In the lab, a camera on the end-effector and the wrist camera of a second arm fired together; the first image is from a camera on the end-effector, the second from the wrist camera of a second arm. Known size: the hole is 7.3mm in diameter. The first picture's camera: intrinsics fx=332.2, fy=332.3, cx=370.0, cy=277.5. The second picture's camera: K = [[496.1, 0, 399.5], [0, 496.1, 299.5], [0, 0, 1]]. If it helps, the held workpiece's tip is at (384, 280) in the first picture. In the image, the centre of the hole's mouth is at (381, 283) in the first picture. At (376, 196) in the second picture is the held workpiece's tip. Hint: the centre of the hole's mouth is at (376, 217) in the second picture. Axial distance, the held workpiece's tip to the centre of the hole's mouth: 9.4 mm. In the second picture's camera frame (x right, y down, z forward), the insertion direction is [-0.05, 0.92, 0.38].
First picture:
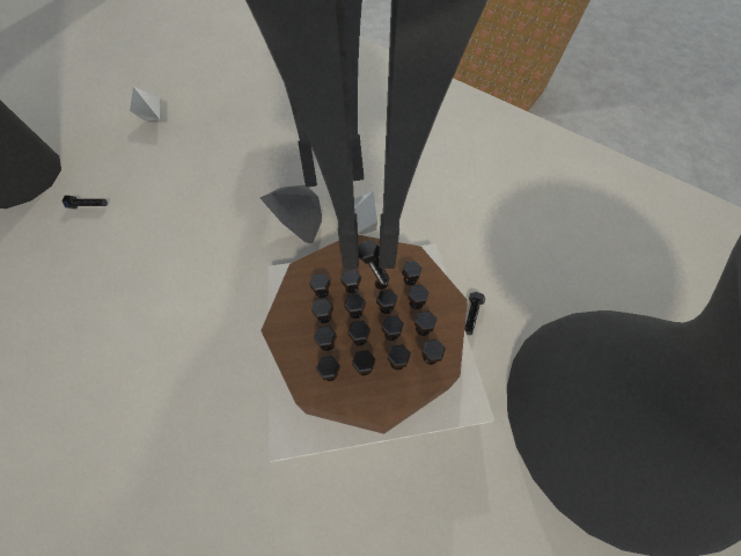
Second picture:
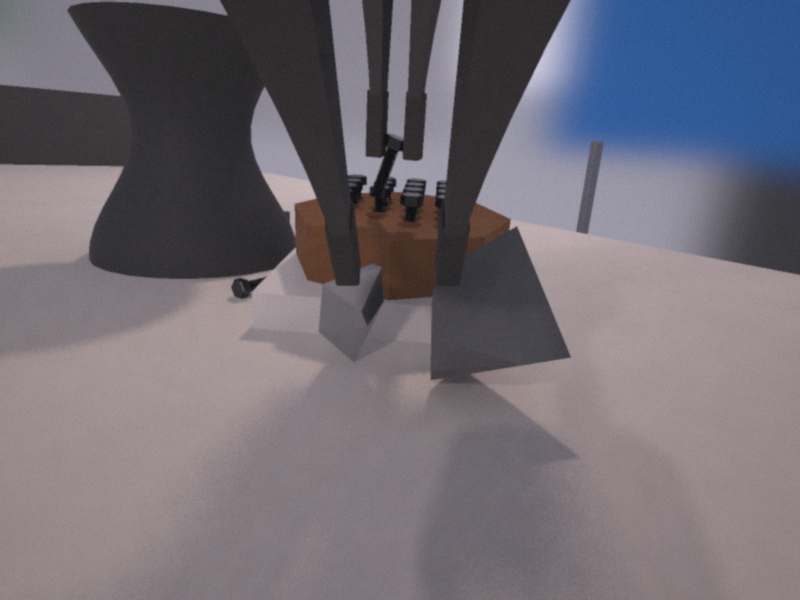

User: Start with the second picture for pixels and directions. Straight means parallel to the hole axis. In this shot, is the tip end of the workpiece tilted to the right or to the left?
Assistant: It's tilted to the left.

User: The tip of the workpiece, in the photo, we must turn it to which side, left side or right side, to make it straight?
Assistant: right

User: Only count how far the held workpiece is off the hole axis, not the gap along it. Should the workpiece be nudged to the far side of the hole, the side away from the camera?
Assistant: No

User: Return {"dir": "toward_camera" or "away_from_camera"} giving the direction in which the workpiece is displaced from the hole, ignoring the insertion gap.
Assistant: {"dir": "away_from_camera"}

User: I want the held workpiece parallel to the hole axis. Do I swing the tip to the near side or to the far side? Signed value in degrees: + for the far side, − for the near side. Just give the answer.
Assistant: -6
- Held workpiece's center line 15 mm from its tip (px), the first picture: (375, 264)
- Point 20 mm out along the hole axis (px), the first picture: (382, 263)
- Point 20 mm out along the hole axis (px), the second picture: (377, 174)
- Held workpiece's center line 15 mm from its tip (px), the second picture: (386, 166)
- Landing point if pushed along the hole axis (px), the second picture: (375, 215)
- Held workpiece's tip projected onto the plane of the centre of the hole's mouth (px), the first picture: (383, 288)
